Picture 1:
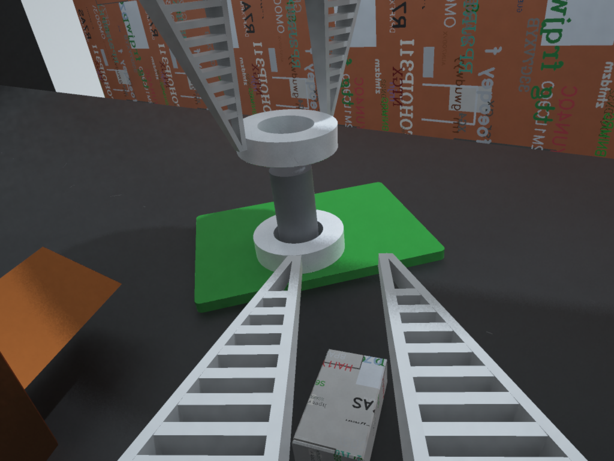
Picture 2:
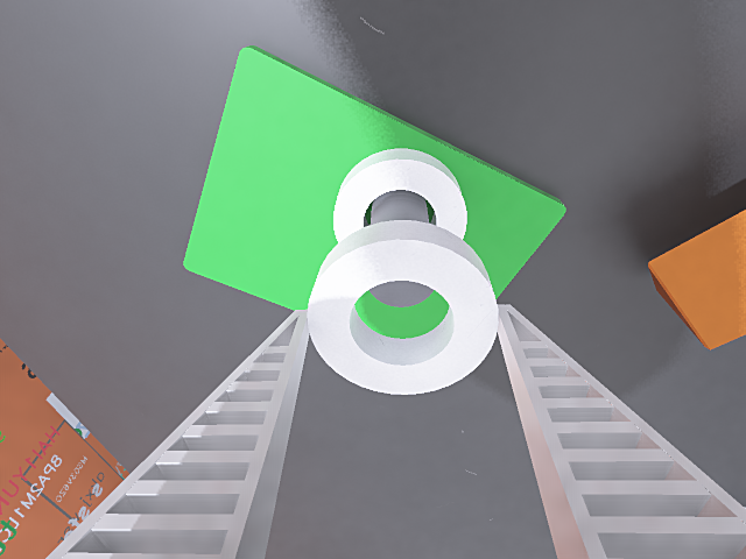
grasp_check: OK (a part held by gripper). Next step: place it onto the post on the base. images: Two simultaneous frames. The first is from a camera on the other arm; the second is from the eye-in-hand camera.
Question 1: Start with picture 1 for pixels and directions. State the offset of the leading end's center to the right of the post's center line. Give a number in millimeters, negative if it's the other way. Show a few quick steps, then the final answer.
Leading end at [287, 147], post at [290, 168]
Gap along the axis ≈ 12.0 mm
Pushed straight on, it lands at [290, 168]
Its miss has a component of 0.0 px left
Scale that way ≈ 1.78 px/mm
Offset = 0.0 / 1.78 = 0.0 mm
Answer: 0.0

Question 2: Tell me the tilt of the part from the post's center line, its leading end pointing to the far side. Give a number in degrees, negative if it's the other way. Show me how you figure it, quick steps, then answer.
Leading end at [287, 147]
10 mm back along its center line: [286, 130]
If it were straight, that would be at [285, 129]
The difference has a component of 0.2 px to the near side
At about 0.54 px/mm, that's 0.2 / 0.54 = 0.4 mm
Its rear end leans asin(0.4 / 10) = 2° that way, so its leading end points to the far side
Answer: 2

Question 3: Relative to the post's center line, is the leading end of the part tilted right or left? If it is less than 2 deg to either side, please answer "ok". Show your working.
Leading end at [287, 147]
10 mm back along its center line: [286, 130]
If it were straight, that would be at [285, 129]
The difference has a component of 1.0 px right
At about 1.86 px/mm, that's 1.0 / 1.86 = 0.5 mm
Its rear end leans asin(0.5 / 10) = 3° that way, so its leading end points left
Answer: left
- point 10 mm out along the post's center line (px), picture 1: [287, 151]
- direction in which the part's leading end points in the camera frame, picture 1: [0.04, 0.85, 0.52]
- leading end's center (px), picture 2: [401, 300]
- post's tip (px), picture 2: [401, 279]
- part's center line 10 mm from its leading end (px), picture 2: [401, 319]
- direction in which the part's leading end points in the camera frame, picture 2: [0.06, -0.51, 0.86]
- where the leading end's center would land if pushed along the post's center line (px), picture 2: [401, 279]
